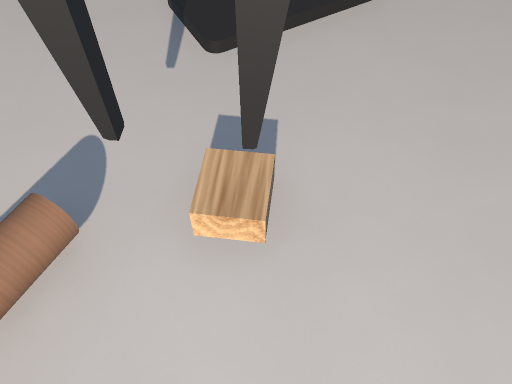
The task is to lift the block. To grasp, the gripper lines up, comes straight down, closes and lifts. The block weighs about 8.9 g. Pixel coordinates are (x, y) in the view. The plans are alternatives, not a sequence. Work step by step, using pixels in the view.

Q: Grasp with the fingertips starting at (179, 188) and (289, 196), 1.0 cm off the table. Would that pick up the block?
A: Way in: clear.
The fingers overlap it by 0.5 cm from their tips.
Width at the pads: 2.8 cm
Once gripped, the pads press on it head-on.
Weight: about 8.9 g
Center of mass: (234, 194), 0.1 cm horizontally from the middle of where it's gripped
The pads can hold that.
Answer: Yes.

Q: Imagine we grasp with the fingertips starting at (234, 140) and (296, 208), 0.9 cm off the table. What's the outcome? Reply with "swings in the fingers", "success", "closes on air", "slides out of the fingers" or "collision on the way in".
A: Way in: clear.
The fingers overlap it by 0.7 cm from their tips.
They meet a corner or a slope.
That's too steep for friction to hold.
Answer: slides out of the fingers

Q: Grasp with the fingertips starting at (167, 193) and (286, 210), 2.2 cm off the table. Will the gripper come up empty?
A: Way in: clear.
Between the pads: nothing. They close 0.6 cm short of it.
Answer: Yes.
